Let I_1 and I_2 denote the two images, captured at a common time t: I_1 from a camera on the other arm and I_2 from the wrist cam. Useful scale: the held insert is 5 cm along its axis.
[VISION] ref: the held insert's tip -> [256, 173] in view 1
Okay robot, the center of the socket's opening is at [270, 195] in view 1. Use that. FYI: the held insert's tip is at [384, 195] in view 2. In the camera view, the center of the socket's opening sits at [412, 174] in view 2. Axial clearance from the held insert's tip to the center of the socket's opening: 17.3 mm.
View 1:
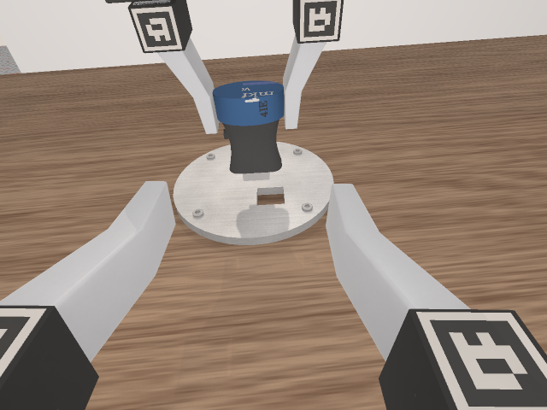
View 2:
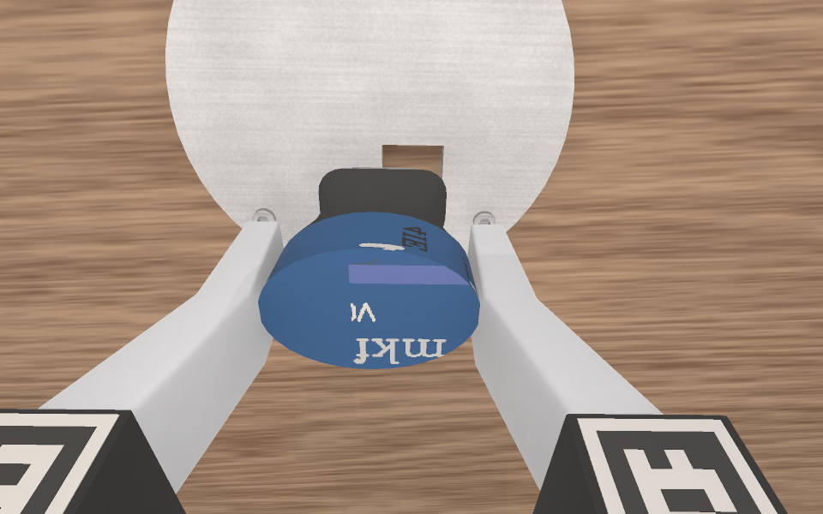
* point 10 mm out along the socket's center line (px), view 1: [269, 182]
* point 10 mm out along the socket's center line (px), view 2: [412, 187]
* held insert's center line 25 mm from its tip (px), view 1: [252, 135]
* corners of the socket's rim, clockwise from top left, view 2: [381, 144], [444, 145], [441, 203], [382, 202]
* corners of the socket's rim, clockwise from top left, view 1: [257, 188], [283, 186], [284, 203], [256, 205]
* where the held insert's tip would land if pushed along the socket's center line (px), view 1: [258, 195]
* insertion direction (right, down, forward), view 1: [0.05, 0.76, 0.65]
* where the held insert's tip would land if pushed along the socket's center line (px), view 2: [386, 172]
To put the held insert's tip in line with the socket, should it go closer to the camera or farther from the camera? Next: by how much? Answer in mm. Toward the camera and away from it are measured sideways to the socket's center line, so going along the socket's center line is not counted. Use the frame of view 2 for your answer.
0.3 mm farther
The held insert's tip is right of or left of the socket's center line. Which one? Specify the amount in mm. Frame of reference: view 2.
7.3 mm left
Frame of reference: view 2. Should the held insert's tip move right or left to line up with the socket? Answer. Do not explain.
right
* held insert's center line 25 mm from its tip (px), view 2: [378, 241]
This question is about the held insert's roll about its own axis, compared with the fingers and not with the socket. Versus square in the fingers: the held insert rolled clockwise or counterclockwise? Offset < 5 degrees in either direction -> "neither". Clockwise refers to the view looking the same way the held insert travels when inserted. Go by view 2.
neither
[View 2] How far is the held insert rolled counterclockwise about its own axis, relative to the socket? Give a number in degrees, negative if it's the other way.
0
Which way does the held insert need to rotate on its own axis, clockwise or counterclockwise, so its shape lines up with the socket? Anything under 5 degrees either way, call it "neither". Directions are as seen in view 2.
neither
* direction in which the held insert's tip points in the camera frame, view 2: [0.00, -0.49, 0.87]
